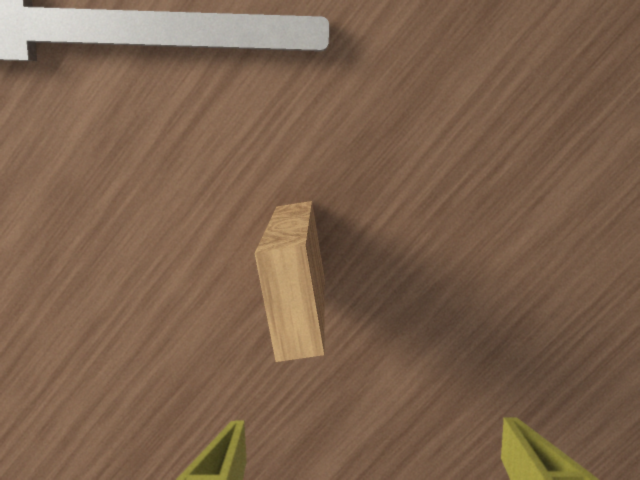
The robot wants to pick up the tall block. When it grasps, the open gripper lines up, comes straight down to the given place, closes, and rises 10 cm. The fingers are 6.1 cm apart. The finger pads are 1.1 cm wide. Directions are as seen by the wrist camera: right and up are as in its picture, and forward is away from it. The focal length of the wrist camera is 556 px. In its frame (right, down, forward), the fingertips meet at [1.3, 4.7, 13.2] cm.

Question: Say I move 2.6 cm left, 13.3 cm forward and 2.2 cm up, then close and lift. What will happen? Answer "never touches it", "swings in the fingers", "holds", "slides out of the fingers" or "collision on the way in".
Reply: holds
